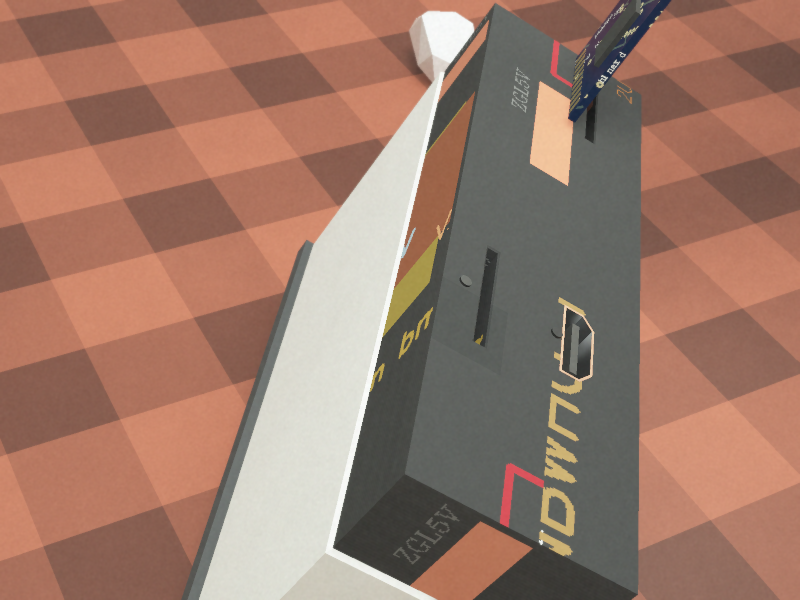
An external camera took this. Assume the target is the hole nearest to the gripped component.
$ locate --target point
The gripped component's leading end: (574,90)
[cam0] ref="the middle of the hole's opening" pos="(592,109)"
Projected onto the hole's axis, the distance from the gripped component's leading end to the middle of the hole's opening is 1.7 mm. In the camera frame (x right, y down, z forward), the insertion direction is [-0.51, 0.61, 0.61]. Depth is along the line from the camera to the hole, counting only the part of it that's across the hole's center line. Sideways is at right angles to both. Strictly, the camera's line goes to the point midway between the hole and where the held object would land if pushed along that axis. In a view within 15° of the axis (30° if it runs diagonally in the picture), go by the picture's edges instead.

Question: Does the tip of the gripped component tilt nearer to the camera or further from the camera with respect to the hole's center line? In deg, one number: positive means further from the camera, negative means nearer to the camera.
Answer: 2
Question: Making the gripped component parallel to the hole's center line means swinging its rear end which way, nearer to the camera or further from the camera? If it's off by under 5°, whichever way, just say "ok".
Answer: ok
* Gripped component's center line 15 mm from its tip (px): (618,33)
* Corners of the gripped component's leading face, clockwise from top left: (575,59), (582,63), (574,123), (567,119)
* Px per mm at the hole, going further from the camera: 2.3
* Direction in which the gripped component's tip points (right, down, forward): [-0.46, 0.61, 0.65]
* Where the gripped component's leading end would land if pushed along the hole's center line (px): (570,96)
